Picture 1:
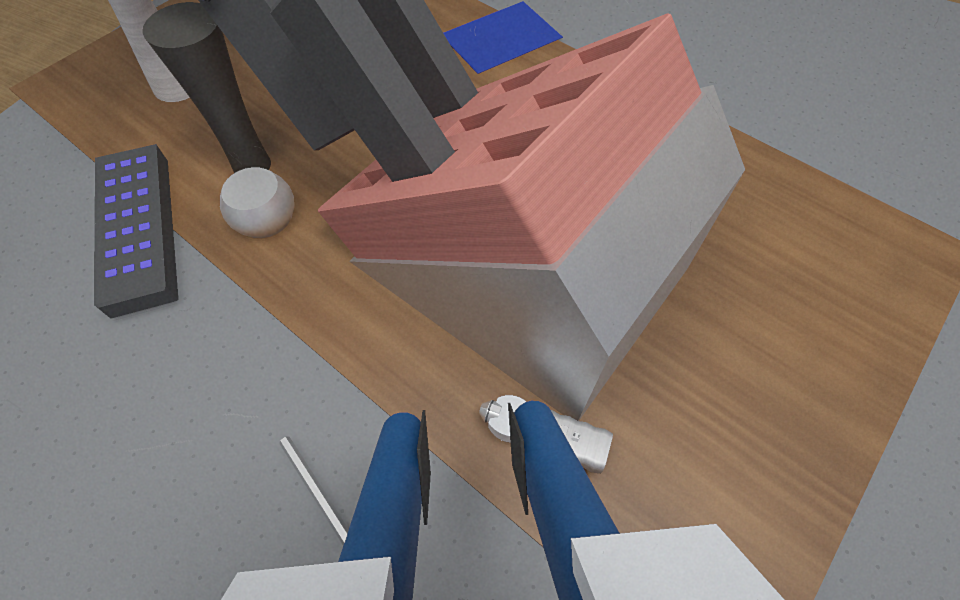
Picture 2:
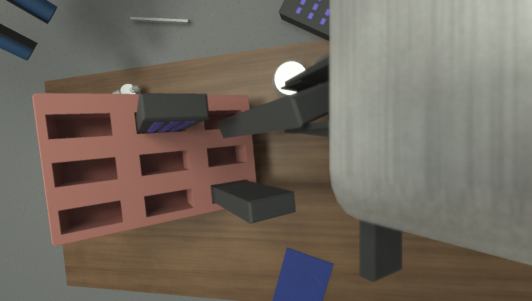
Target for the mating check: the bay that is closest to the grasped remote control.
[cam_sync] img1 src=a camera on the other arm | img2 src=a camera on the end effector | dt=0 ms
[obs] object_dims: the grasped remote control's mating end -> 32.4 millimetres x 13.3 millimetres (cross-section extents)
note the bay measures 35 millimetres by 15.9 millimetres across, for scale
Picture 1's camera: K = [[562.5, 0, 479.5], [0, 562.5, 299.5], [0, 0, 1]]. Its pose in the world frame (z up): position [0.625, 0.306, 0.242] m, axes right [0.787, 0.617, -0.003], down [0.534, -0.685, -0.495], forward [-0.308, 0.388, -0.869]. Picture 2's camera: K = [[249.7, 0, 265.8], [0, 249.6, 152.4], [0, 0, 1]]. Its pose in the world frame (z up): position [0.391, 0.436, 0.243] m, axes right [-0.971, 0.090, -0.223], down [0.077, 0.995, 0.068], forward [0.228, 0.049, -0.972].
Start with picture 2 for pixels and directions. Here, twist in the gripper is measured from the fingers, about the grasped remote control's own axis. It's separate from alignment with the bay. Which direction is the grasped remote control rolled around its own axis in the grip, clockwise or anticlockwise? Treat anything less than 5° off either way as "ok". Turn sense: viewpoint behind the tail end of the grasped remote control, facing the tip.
Anticlockwise
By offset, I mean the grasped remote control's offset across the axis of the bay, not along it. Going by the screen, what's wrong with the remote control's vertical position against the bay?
It's low
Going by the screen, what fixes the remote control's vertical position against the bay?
Bring it higher
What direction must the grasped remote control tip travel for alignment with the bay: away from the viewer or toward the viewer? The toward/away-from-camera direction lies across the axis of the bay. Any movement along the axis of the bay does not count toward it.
Toward
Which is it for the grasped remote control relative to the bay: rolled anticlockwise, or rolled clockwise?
Anticlockwise
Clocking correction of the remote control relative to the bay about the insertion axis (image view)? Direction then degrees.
CW 17.8 deg
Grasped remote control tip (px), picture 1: (343, 134)
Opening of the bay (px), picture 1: (367, 179)
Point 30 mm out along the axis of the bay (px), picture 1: (326, 124)
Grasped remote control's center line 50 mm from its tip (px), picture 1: (268, 32)
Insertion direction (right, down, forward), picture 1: [0.52, 0.73, 0.45]
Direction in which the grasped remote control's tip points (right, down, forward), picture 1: [0.52, 0.73, 0.45]
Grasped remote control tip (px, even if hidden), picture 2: (237, 122)
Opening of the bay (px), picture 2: (224, 119)
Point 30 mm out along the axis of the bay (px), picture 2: (237, 114)
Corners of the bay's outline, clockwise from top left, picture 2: (202, 110), (242, 109), (243, 127), (204, 130)
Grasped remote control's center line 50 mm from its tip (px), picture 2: (268, 114)
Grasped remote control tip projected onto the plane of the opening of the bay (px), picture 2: (228, 125)
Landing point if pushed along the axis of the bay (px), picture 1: (372, 173)
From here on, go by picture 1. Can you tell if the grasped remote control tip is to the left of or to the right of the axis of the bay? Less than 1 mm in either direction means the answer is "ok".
Right
